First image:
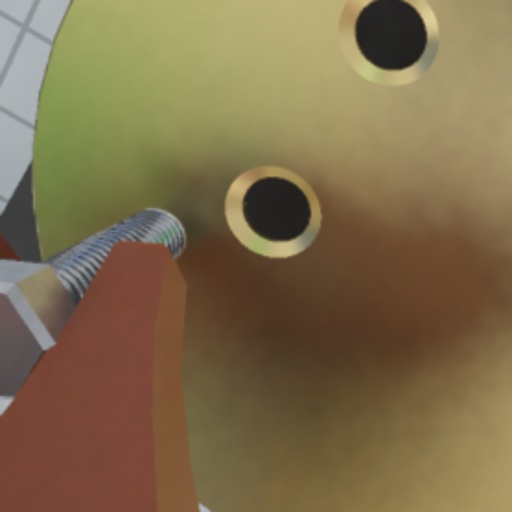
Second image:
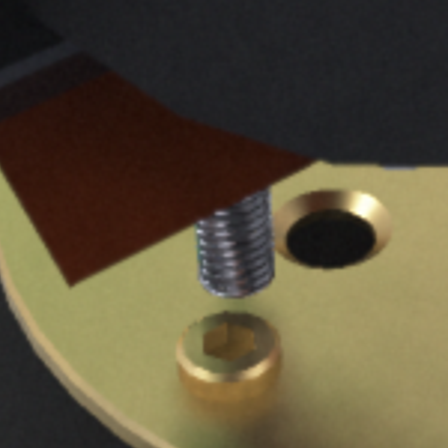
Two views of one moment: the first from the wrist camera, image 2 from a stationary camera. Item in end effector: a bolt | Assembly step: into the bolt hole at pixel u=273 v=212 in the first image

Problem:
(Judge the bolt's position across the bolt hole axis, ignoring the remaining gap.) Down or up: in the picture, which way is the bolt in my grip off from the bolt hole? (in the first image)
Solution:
down

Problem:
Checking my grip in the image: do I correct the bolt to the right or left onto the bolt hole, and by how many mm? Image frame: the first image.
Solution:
Right, 9.1 mm
